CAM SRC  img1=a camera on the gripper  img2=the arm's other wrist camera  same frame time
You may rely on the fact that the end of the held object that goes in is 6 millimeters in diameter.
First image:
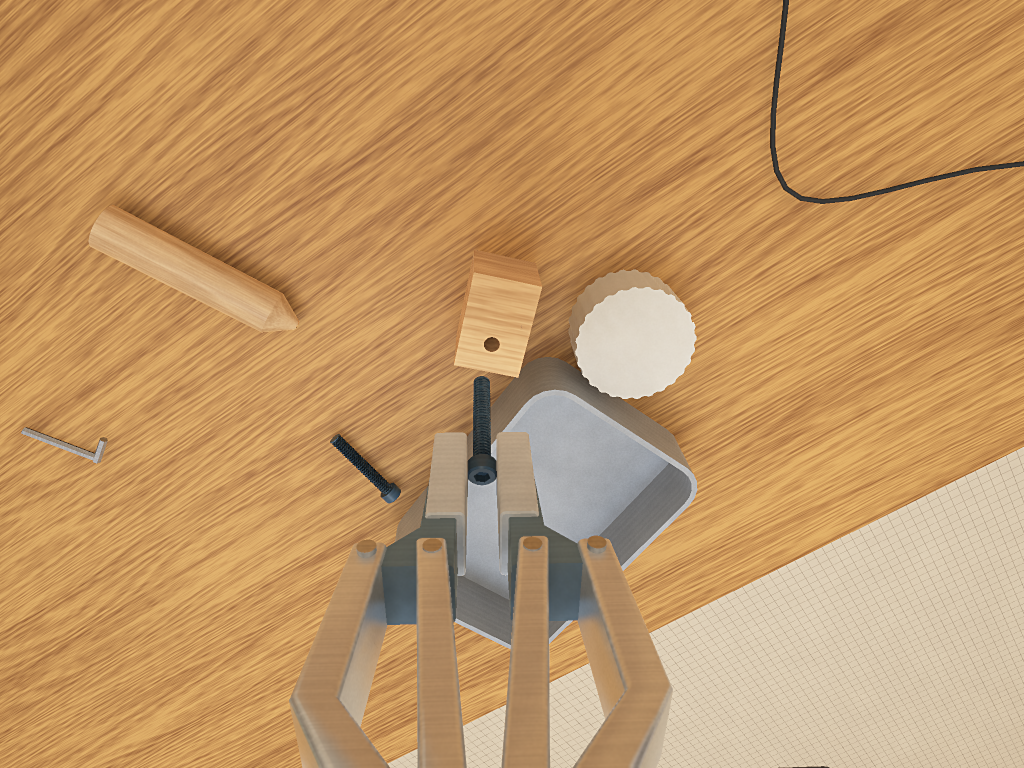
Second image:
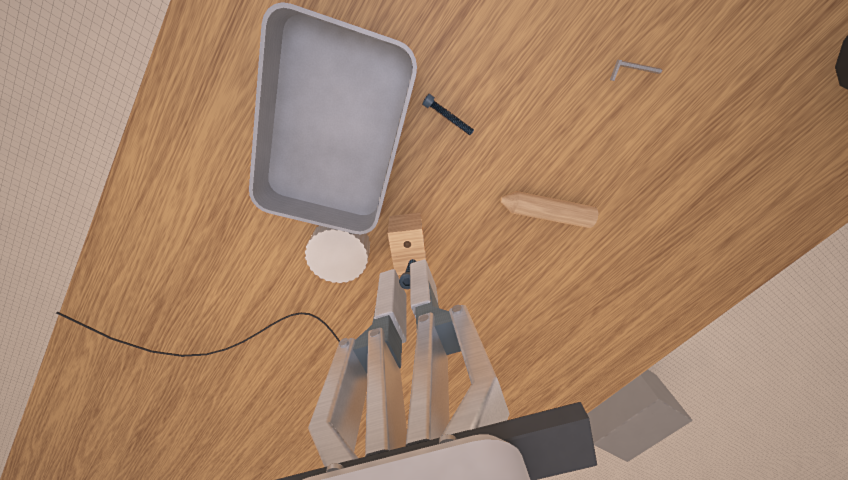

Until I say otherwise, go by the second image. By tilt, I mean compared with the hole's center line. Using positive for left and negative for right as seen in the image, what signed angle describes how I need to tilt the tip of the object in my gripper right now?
5°
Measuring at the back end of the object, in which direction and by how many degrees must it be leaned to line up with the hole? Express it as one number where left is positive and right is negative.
-5°
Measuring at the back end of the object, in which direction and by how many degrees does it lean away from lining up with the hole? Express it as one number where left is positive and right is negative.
+5°
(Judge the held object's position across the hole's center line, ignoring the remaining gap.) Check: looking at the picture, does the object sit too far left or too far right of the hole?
Too far right
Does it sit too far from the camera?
No.
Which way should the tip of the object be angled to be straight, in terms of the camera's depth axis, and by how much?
Toward the camera, 16°
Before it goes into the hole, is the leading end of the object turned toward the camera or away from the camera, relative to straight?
away
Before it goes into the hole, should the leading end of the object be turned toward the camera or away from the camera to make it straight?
toward
